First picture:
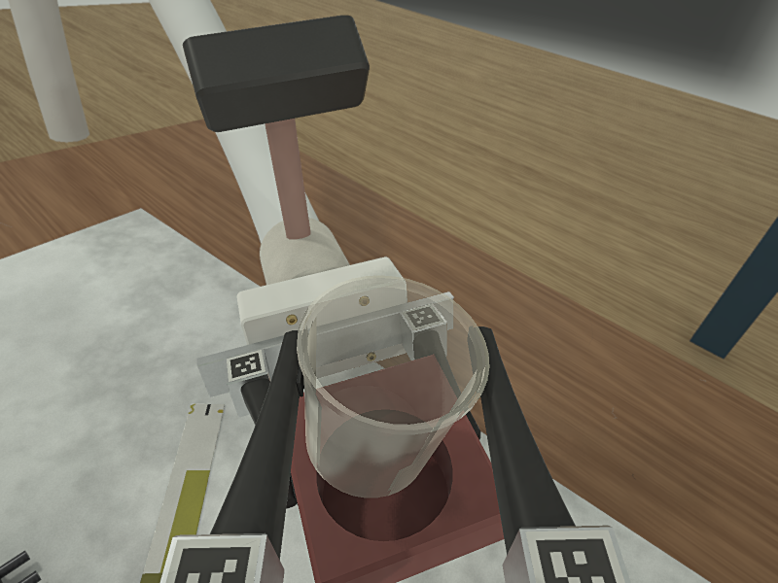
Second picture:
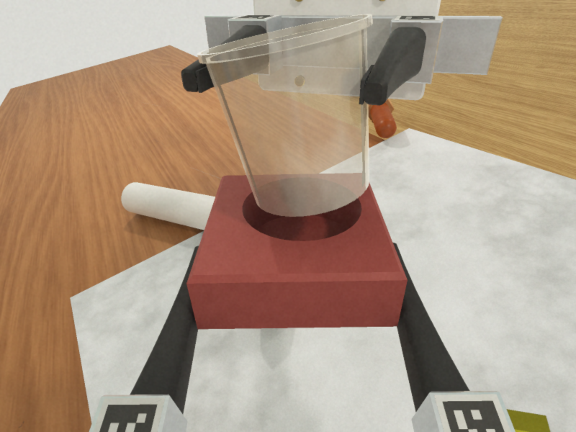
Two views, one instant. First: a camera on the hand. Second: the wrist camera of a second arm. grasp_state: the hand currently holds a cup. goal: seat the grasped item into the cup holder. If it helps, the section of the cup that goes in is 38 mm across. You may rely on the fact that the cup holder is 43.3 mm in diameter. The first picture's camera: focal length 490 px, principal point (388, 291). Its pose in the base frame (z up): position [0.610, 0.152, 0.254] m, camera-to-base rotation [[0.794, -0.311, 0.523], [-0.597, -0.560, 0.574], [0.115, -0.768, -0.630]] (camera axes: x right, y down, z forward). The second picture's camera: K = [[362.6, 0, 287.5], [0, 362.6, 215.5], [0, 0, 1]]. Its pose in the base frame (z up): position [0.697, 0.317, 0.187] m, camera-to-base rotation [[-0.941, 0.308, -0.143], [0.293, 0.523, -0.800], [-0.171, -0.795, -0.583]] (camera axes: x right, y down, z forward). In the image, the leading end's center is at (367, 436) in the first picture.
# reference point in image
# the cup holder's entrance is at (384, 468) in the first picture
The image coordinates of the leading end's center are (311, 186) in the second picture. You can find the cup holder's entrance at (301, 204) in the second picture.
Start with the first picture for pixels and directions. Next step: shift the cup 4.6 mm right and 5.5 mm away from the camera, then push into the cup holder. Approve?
No. That move goes the wrong way. Tilt the cup's rear end 11° left, pivoting on its leading end. Move the cup 4.6 mm right and 5.5 mm towards the camera. Then slide it straight in.
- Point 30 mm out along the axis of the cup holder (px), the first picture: (382, 419)
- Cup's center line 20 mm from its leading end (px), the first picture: (378, 401)
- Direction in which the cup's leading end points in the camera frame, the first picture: [-0.18, 0.70, 0.69]
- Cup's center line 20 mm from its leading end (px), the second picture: (300, 128)
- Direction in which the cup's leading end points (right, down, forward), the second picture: [0.20, 0.85, 0.49]
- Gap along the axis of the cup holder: 11.3 mm
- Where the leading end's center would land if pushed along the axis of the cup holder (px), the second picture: (310, 214)
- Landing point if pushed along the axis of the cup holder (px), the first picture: (369, 453)
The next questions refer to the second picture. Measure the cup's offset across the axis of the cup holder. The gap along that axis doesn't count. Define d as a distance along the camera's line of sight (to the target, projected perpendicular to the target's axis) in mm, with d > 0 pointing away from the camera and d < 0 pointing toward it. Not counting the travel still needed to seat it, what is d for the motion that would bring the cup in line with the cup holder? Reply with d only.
6.4
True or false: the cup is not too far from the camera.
True
